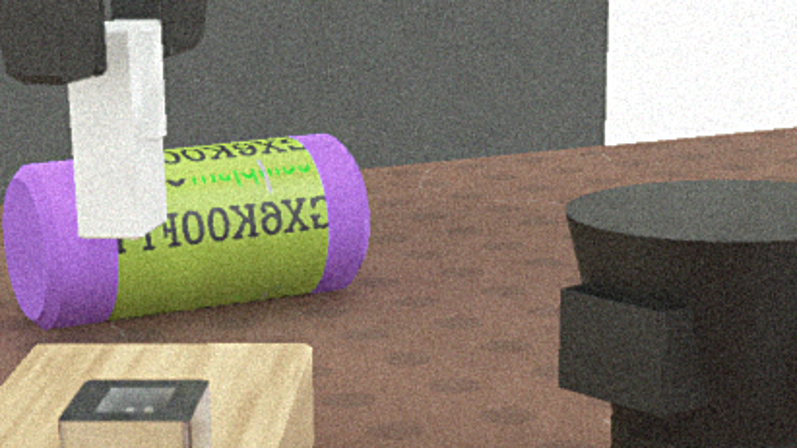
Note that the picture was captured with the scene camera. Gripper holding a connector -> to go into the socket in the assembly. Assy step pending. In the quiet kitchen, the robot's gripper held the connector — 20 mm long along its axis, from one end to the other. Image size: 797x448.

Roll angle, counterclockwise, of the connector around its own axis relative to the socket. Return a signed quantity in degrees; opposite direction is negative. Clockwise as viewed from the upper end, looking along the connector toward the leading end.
-9
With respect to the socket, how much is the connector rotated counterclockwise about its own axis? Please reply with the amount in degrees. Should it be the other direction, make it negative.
-9
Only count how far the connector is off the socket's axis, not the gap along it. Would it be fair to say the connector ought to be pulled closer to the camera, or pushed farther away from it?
pushed
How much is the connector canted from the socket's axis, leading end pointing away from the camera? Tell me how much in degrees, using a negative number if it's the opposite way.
0
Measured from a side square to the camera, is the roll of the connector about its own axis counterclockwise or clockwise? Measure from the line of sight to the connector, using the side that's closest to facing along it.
clockwise
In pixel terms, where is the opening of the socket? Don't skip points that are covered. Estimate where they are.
(135, 399)
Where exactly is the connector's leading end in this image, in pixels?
(123, 230)
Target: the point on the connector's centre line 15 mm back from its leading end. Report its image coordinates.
(114, 81)
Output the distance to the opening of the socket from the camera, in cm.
20.6 cm
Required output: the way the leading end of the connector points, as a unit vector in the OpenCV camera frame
[0.05, 0.94, 0.33]
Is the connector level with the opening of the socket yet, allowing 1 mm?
no
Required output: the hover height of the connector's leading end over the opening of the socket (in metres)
0.018
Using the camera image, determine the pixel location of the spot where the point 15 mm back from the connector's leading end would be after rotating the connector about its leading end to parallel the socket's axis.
(116, 80)
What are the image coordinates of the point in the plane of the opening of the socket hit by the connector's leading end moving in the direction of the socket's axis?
(132, 404)
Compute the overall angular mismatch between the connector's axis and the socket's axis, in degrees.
1
